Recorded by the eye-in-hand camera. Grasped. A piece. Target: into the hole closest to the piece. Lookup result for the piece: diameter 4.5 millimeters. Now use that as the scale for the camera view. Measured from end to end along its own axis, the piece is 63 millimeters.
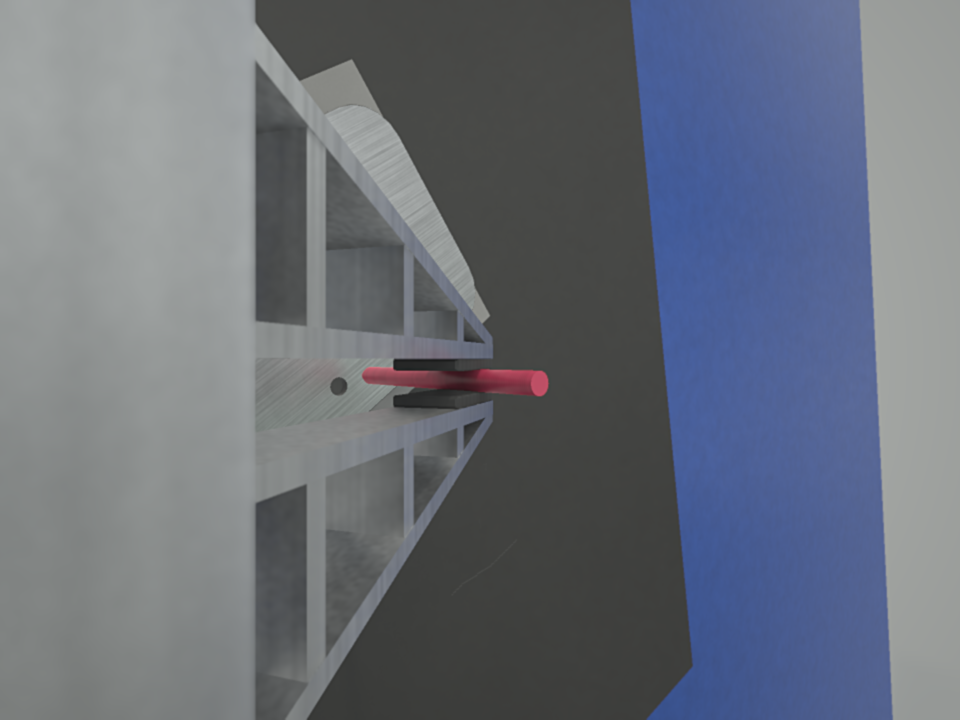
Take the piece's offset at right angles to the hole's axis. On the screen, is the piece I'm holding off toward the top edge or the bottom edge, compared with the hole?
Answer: top
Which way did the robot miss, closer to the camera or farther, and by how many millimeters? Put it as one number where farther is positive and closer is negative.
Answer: +4 mm
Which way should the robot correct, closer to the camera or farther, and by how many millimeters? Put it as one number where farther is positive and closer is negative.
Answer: -4 mm
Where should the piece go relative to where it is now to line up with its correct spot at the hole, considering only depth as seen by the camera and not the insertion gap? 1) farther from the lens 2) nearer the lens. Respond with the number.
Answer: 2
